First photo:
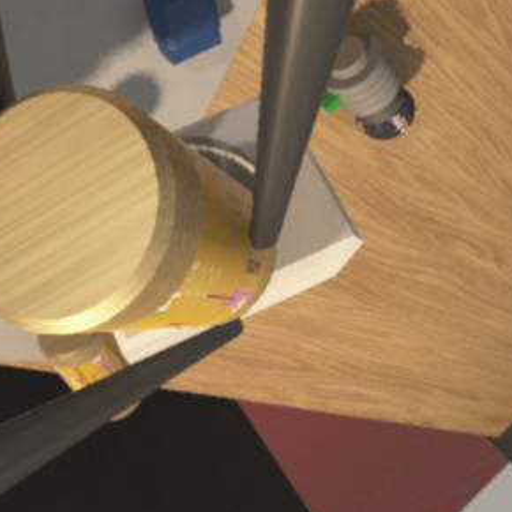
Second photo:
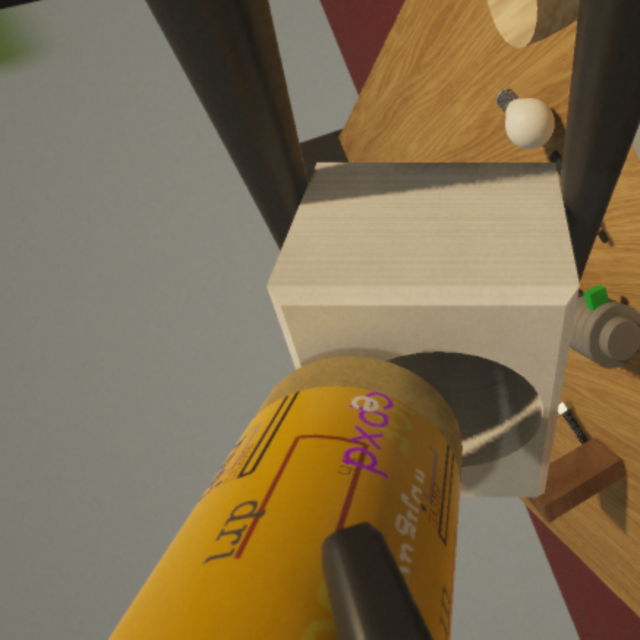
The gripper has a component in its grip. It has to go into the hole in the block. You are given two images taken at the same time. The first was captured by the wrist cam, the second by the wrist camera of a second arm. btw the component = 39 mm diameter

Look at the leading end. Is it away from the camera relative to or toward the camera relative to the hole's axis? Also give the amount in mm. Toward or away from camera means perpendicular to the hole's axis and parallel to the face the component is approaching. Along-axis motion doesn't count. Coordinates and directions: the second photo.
Toward, 3 mm
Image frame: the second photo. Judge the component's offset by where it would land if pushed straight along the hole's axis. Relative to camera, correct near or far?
Far
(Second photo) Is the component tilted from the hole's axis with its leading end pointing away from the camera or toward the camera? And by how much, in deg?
Away, 20°
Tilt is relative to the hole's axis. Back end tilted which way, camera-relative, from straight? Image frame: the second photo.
Toward the camera.
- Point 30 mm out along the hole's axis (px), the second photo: (435, 565)
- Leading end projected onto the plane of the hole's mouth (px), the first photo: (204, 258)
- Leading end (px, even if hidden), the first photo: (204, 250)
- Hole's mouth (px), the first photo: (197, 204)
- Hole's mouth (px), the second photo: (443, 416)
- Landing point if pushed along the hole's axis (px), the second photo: (368, 402)
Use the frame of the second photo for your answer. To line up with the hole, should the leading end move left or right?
Right
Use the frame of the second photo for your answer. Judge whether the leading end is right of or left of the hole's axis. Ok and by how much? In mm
Left, 16 mm
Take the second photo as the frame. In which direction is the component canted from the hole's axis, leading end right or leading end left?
Right
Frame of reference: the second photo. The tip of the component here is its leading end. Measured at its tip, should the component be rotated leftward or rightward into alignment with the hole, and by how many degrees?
Leftward, 4°
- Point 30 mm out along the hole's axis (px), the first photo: (198, 162)
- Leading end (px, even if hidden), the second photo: (362, 439)
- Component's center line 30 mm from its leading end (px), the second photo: (318, 571)
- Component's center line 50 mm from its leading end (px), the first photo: (127, 226)
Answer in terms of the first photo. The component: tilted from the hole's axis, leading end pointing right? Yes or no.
Yes
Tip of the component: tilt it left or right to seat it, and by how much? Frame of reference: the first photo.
Left by 18°
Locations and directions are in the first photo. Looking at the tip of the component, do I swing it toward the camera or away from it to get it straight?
Toward
